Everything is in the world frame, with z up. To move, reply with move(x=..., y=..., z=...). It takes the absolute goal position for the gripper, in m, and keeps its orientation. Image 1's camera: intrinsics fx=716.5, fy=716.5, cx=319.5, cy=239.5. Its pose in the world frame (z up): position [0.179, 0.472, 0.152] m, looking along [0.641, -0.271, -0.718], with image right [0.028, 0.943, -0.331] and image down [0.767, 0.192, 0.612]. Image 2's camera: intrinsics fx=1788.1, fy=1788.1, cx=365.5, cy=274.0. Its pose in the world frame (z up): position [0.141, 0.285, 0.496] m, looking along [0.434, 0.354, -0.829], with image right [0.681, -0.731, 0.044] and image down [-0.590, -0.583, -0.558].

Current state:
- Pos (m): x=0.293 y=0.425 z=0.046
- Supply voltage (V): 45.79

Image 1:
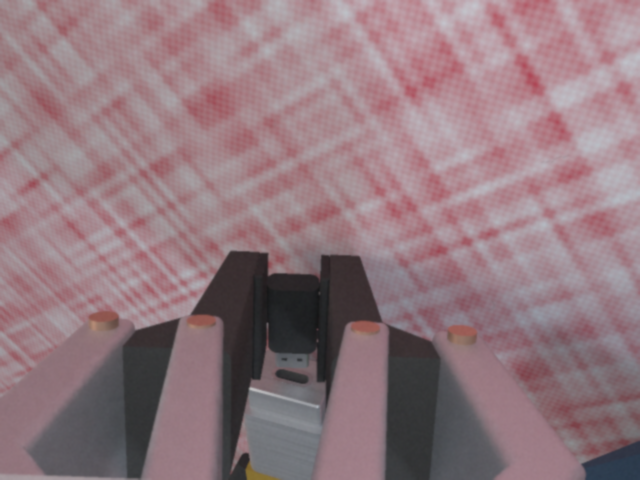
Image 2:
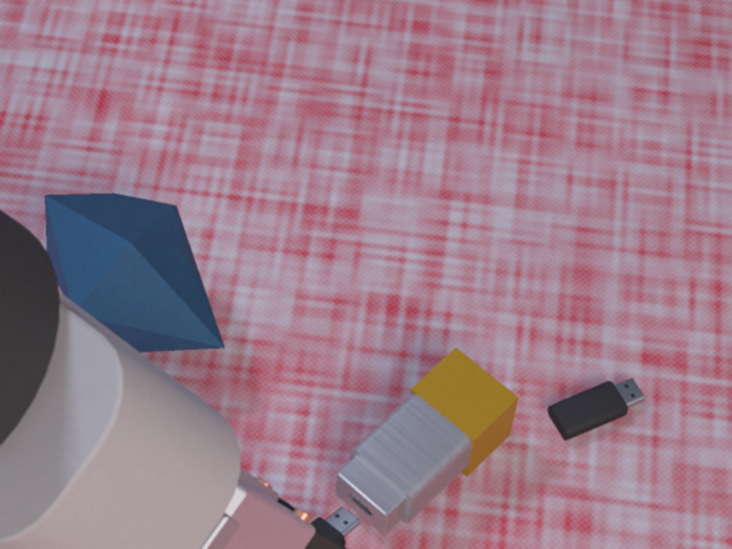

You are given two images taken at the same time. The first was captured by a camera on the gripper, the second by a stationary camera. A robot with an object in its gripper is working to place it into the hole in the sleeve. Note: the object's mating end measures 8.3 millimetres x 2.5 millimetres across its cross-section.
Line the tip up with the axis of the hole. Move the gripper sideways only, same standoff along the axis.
move(x=0.293, y=0.425, z=0.047)

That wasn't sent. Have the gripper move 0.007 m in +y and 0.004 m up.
move(x=0.293, y=0.432, z=0.050)
